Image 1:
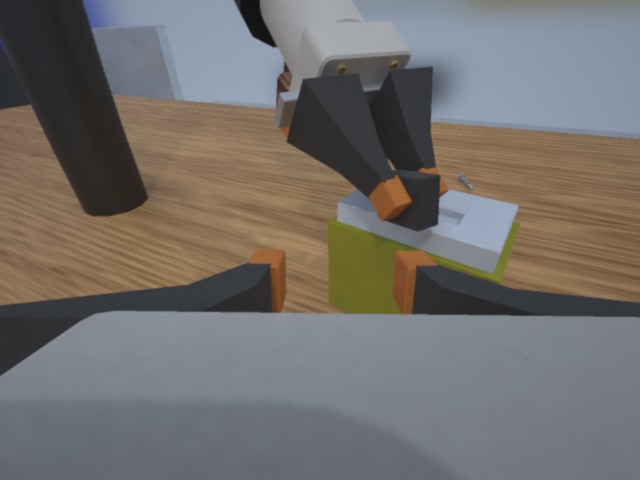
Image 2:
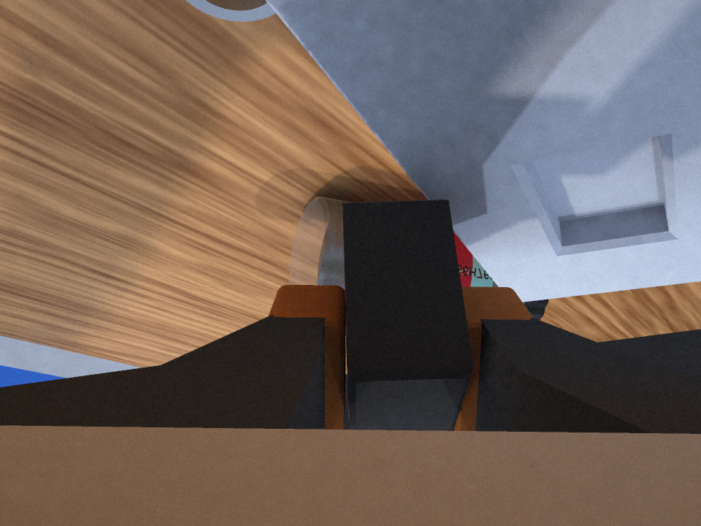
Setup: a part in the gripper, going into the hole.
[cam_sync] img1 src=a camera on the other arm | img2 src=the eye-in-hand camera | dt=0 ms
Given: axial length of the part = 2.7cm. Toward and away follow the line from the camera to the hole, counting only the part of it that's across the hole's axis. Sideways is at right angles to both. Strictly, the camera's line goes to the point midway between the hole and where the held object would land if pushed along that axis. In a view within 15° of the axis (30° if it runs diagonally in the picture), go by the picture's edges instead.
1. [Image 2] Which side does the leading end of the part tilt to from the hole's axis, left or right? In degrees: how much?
Left, 6 deg

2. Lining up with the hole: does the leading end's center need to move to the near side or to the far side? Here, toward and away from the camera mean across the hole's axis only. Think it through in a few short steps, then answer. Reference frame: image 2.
Image 2: leading end at [390, 261], hole at [603, 206]
Image 1: leading end at [406, 222], hole at [433, 210]
Let g be the gap along the axis, d the offset away from image 2's camera, and s the offset to the right in image 2
s ≈ -31.8 mm
In image 2 it looks 3.7 mm out along the axis: 0.91 g + 0.4 d + 0.07 s = 3.7
In image 1 it looks -12.4 mm across the axis (right is positive): 0.9 d + 0.44 s = -12.4
Solving: g = 5.7 mm, d = 1.8 mm
=> Near side

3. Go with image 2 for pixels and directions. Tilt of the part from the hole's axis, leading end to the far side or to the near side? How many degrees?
Far side, 13 deg

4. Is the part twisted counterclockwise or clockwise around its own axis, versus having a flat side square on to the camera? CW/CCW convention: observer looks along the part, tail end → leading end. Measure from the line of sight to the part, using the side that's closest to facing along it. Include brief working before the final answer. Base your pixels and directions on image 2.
Across its leading end, its midline runs from [349, 262] to [431, 259]
Square to the camera, that would run from [349, 264] to [432, 257]
So it's rolled about 5° clockwise
=> Clockwise

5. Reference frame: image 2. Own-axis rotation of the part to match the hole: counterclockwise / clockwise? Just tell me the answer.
Counterclockwise

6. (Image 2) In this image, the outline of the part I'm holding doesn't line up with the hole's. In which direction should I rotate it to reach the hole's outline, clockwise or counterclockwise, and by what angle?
Counterclockwise, 25°.

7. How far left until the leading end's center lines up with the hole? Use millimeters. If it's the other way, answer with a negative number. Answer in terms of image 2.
-31.8

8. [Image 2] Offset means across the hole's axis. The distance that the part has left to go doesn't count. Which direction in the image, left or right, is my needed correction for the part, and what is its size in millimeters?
Right, 31.8 mm
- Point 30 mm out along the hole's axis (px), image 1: [443, 164]
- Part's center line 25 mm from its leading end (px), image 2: [402, 413]
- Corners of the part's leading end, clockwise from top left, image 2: [348, 202], [441, 199], [424, 307], [349, 310]
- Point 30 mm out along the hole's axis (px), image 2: [630, 414]
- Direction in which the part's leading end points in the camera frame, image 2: [-0.03, -0.82, 0.57]
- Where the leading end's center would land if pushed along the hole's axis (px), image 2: [390, 227]
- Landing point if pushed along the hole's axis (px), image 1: [405, 231]

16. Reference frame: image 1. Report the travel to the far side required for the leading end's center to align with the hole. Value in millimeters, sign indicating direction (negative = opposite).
+28.9

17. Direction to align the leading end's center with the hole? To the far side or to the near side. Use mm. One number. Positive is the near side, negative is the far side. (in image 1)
-28.9
